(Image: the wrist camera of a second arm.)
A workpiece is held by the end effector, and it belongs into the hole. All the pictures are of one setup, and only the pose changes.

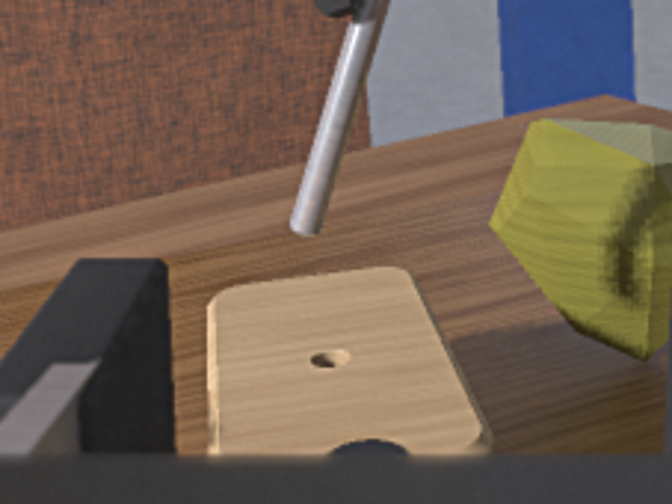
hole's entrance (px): (330, 358)

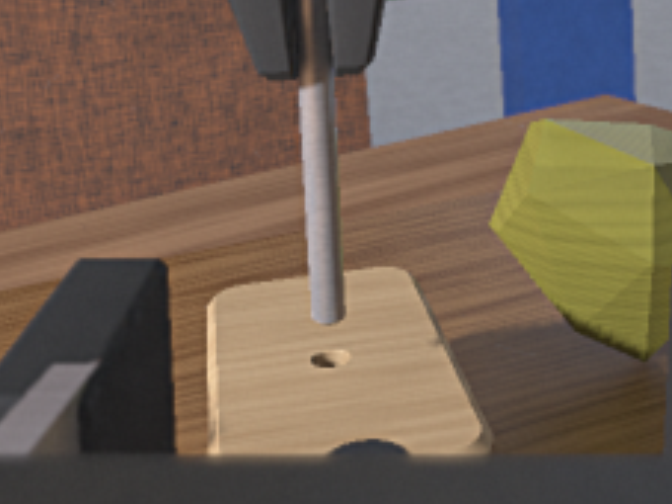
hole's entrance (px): (330, 358)

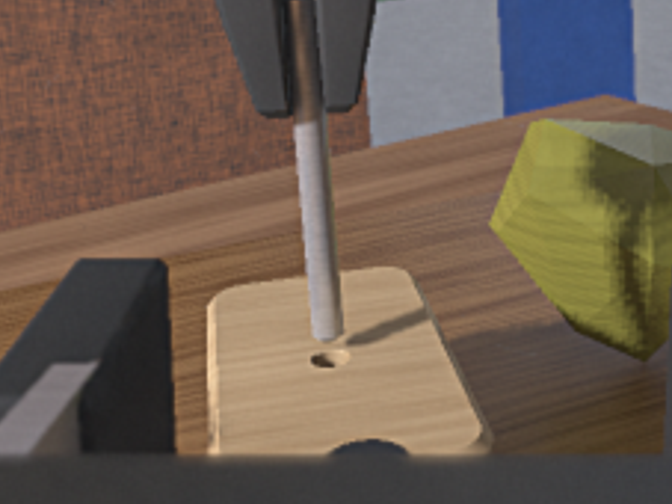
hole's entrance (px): (330, 358)

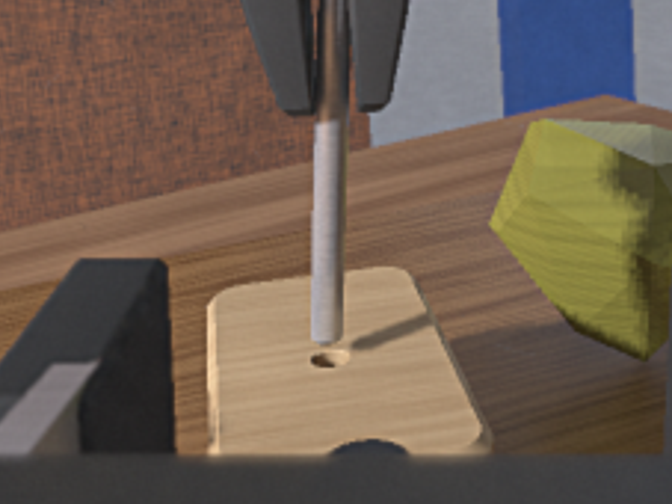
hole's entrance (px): (330, 358)

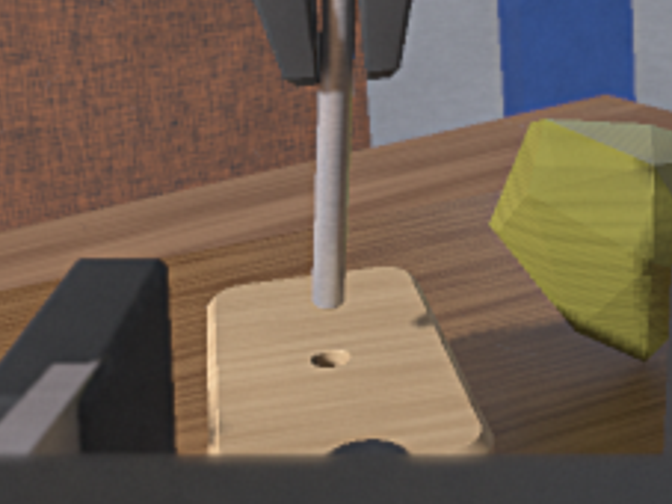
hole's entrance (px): (330, 358)
